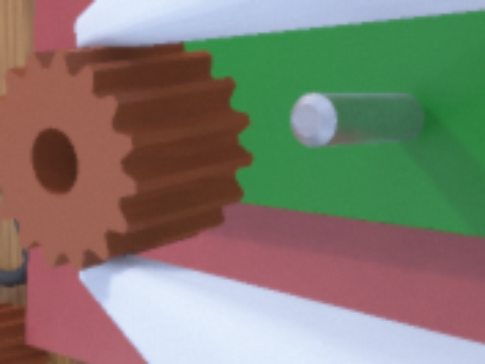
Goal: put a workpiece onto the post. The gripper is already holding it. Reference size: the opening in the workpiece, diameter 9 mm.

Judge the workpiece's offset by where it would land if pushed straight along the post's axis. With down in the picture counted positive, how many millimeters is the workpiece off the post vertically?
2 mm
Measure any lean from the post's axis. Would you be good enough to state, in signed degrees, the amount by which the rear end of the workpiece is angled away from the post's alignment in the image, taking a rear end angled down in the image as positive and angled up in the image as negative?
+6°
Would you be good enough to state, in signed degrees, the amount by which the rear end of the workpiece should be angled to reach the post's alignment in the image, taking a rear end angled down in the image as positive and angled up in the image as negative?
-6°
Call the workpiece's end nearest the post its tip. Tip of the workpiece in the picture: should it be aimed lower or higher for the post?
lower
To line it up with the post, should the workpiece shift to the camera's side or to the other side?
the camera's side
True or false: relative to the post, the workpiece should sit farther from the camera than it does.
False
